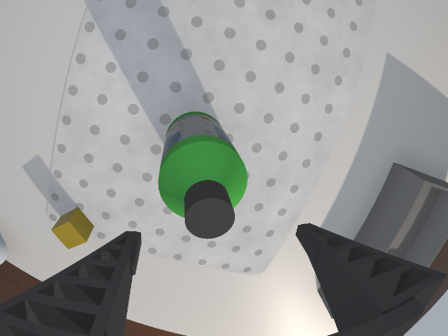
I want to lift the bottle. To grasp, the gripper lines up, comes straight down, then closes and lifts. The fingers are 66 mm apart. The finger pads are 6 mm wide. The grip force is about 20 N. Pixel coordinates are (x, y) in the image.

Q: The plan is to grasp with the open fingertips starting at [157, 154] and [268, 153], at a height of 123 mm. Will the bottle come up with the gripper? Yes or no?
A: No
